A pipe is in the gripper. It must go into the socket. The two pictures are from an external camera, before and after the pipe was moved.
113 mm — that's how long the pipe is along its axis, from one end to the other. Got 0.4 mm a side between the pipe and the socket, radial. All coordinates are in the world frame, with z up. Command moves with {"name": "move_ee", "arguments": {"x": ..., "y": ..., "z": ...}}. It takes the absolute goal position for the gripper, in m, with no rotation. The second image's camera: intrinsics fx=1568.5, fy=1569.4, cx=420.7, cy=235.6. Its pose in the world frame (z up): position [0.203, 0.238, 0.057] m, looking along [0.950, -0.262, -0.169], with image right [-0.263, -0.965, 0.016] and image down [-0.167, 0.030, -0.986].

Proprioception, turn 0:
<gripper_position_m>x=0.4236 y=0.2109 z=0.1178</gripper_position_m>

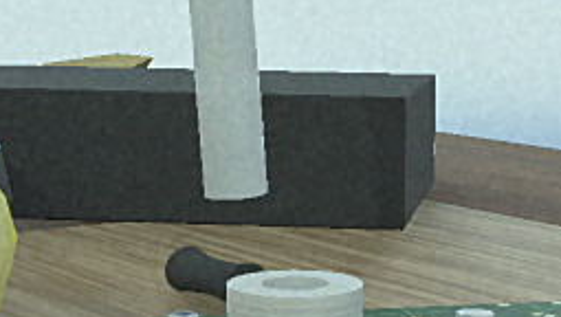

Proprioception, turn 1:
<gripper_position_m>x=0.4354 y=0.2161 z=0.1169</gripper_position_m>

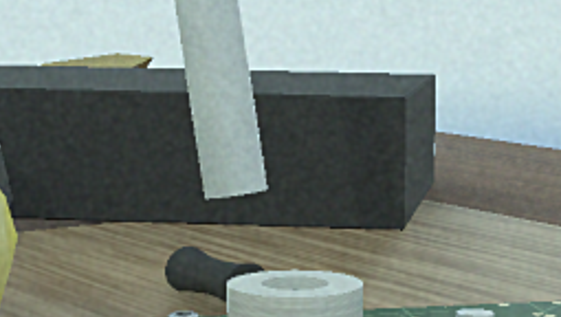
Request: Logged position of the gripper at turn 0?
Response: x=0.4236 y=0.2109 z=0.1178
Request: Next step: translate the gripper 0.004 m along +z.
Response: {"name": "move_ee", "arguments": {"x": 0.4354, "y": 0.2161, "z": 0.1209}}
